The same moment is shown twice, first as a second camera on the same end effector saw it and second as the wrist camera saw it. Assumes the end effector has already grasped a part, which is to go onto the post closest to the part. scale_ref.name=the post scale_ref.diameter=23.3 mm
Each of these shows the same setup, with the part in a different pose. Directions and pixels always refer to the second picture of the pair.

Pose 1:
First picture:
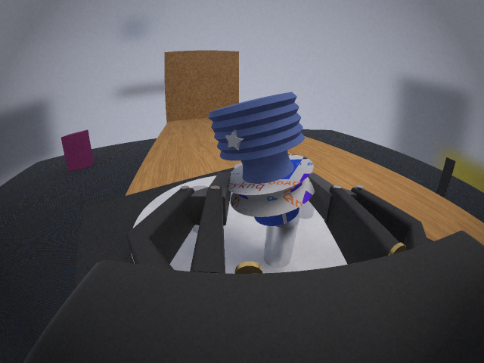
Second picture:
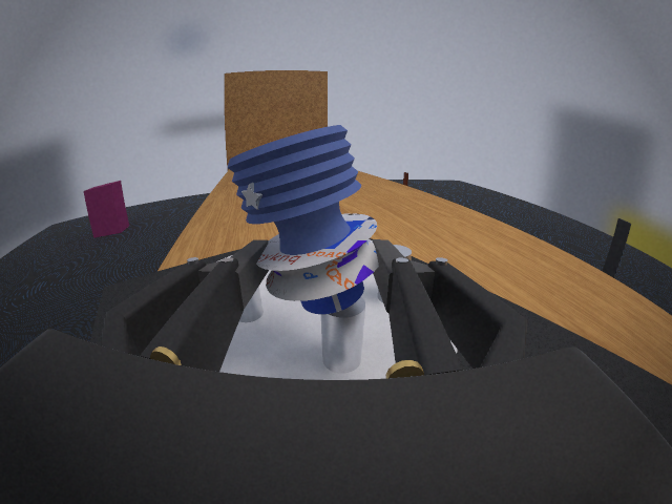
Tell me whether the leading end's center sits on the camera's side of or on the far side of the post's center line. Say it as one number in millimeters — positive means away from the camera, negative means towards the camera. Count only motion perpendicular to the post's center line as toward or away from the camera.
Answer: 1

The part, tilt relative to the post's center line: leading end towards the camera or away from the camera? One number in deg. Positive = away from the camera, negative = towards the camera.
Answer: 1
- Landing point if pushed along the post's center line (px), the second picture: (332, 302)

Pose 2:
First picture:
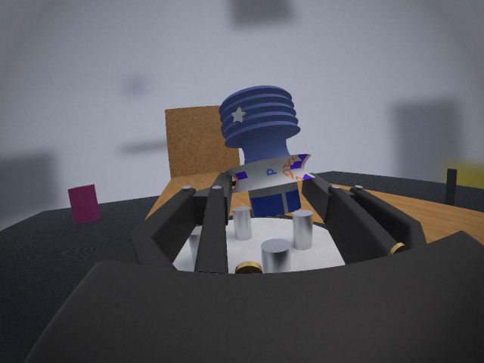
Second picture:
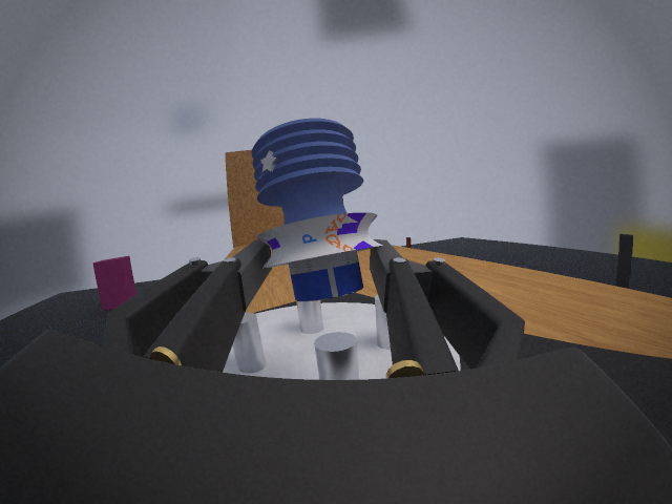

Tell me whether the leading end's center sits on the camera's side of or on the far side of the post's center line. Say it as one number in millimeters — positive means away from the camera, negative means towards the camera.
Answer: -11

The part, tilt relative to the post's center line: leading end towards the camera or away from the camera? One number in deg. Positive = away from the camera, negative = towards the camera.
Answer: -10
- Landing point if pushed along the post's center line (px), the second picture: (335, 350)

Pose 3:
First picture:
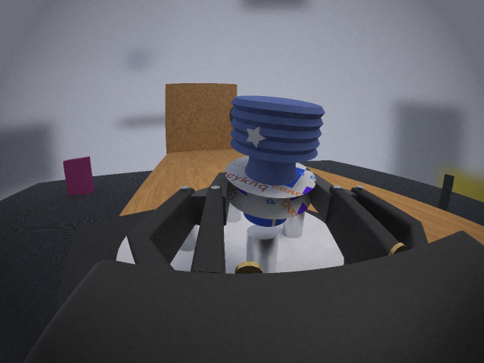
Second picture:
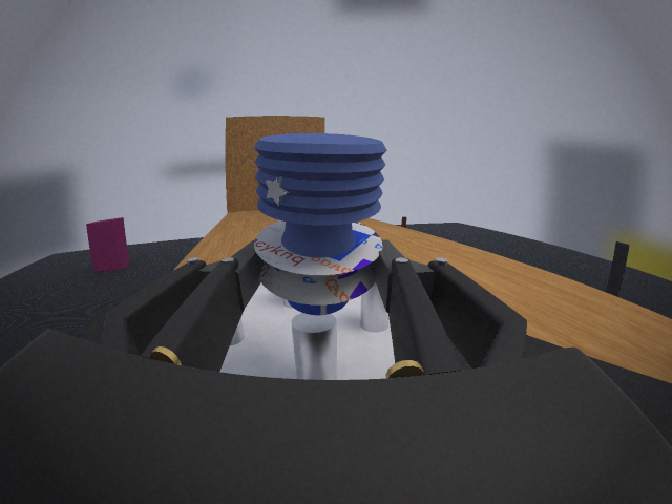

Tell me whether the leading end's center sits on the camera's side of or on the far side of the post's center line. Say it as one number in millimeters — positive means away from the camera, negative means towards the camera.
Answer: 6

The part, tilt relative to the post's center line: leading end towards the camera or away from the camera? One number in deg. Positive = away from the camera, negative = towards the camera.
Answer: 16
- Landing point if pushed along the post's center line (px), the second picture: (318, 315)

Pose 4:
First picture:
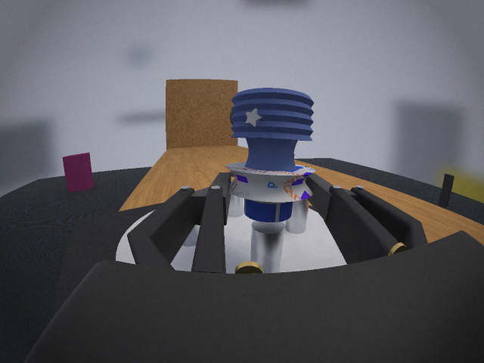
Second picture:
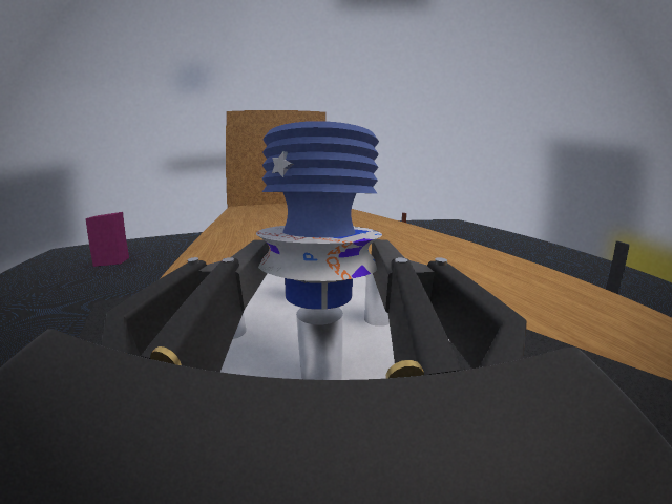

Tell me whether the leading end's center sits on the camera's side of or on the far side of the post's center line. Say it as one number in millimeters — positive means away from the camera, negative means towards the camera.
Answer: 2

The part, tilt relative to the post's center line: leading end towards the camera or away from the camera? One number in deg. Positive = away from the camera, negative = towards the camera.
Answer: -2
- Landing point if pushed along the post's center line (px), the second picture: (319, 311)
